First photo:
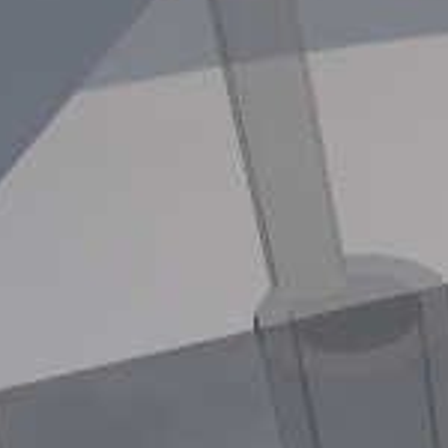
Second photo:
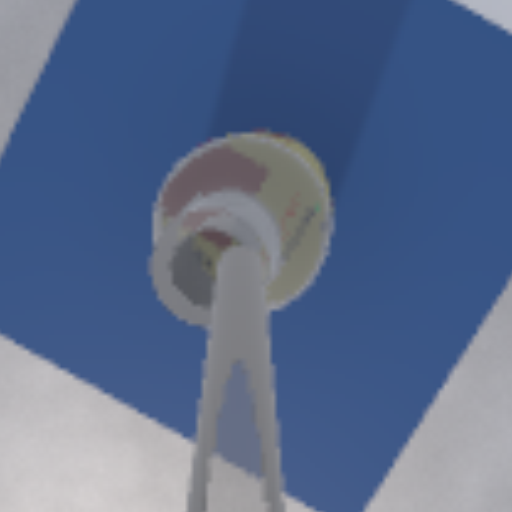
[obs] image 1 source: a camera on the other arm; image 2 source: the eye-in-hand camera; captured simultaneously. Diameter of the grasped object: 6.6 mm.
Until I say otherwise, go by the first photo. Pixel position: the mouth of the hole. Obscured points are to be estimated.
[355, 311]
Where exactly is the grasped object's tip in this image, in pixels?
[309, 278]
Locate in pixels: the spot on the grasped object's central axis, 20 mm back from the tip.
[265, 64]
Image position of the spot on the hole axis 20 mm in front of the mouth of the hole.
[322, 109]
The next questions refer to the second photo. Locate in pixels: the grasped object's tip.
[240, 268]
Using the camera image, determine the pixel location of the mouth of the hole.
[209, 268]
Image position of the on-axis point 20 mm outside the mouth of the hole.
[194, 288]
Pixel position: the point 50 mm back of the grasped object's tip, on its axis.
[238, 352]
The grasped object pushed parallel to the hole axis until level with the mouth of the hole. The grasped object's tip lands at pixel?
[241, 266]
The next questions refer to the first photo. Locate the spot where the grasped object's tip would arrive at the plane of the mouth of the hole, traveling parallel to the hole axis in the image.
[312, 296]
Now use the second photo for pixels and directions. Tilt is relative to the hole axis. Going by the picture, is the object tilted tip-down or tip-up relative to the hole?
tip-up
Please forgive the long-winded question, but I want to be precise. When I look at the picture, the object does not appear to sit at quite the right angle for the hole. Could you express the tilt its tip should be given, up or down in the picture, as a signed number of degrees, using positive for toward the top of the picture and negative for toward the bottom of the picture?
-3°
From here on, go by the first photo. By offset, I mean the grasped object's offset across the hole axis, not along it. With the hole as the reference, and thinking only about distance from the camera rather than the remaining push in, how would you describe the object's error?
Further from the camera than the target
